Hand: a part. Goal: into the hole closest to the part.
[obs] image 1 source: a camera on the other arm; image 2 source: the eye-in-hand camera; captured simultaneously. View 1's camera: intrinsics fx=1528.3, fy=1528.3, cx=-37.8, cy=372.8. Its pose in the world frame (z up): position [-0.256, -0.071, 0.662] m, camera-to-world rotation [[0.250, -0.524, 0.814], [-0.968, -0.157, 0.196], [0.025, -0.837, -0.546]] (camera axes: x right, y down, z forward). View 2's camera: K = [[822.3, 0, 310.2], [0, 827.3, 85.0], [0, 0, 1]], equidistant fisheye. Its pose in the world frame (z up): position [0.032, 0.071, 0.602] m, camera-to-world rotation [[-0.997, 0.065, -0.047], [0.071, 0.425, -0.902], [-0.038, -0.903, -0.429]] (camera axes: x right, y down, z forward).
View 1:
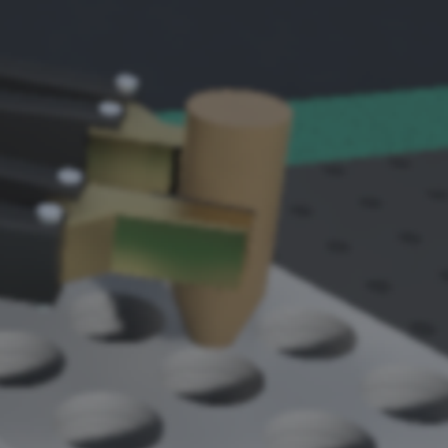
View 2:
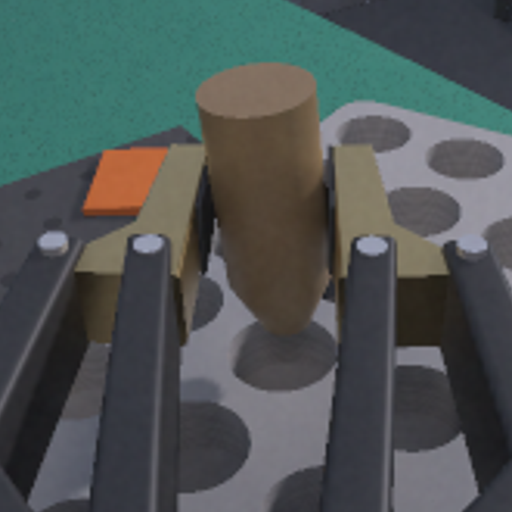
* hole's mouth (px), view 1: (211, 376)
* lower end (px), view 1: (211, 337)
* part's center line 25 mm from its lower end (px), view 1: (224, 233)
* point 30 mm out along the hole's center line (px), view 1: (227, 257)
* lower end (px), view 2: (286, 318)
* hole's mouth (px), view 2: (282, 352)
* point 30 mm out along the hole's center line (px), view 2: (273, 239)
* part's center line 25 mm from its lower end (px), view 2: (272, 220)
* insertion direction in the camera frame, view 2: [0.04, 0.90, 0.43]
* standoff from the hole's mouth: 10.7 mm
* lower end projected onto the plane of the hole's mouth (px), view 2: (289, 355)
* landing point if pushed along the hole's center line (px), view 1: (205, 378)

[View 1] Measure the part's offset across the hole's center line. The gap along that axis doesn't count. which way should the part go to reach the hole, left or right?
right

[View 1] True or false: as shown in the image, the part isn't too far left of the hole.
False

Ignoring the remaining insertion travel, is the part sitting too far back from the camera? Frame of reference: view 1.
No.

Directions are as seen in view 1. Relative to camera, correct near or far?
Far

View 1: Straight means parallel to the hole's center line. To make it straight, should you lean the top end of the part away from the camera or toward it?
toward

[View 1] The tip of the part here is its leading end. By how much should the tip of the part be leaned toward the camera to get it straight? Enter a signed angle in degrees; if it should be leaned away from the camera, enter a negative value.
-2.7°

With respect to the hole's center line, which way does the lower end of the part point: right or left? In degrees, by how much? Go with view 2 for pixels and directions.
2.7° right

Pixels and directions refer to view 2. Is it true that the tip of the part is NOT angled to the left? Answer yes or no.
yes
